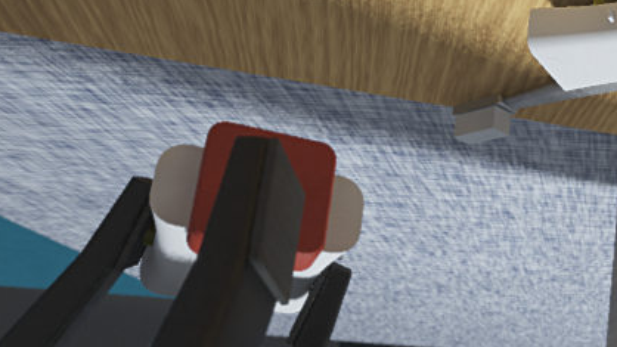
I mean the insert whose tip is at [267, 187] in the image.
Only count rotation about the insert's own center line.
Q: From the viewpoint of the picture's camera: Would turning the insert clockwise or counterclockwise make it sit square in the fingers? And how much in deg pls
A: clockwise, 17 degrees
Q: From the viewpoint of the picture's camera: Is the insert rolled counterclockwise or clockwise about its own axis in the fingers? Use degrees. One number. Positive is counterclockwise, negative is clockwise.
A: 17
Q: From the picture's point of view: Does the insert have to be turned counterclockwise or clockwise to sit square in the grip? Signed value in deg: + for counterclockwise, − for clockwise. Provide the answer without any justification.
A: -17
